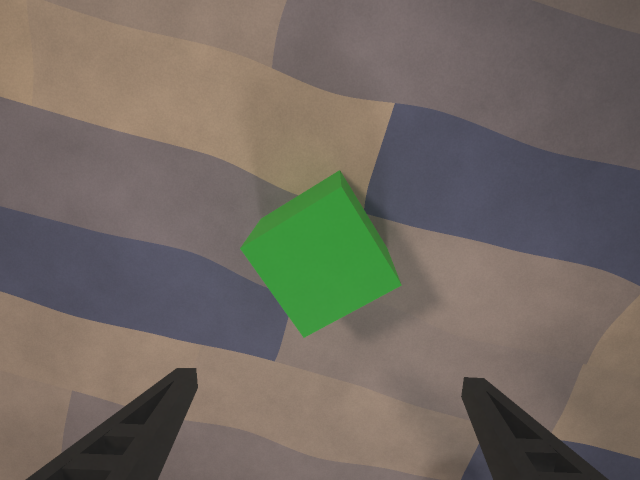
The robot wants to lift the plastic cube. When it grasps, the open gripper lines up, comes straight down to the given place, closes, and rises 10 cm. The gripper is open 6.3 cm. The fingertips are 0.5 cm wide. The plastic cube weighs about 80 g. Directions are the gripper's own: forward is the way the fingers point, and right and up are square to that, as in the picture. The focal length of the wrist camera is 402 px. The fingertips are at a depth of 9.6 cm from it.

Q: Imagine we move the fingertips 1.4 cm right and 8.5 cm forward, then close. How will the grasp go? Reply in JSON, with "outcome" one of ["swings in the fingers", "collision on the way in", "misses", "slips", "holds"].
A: {"outcome": "collision on the way in"}
